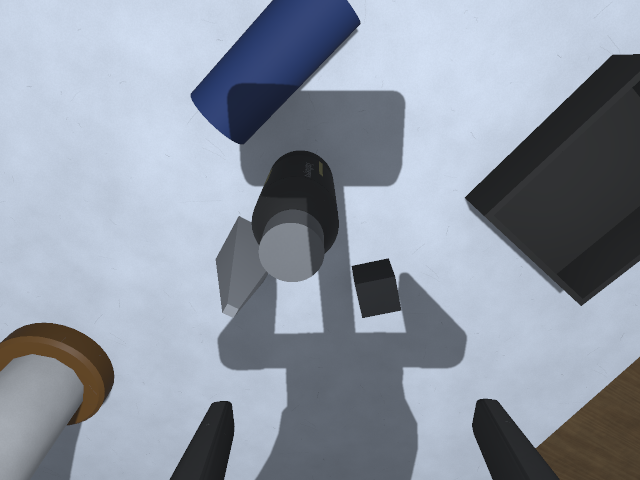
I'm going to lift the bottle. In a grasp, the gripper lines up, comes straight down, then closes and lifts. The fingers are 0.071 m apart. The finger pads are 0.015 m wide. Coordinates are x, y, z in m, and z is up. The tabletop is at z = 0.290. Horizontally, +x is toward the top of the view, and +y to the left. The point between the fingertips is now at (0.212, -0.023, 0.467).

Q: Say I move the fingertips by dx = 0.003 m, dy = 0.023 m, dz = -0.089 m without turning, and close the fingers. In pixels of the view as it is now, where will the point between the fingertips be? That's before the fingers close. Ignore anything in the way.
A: (292, 266)

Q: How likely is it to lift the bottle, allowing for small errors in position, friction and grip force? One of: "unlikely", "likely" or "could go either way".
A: unlikely

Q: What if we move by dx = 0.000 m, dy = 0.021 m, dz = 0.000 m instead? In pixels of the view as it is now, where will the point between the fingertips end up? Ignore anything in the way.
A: (283, 415)

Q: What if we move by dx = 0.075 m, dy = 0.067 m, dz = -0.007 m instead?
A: (79, 157)

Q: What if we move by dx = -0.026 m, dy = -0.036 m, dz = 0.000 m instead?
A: (462, 474)

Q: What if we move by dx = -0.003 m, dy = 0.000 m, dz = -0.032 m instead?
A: (345, 351)

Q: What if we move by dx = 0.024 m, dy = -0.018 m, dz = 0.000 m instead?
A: (422, 348)
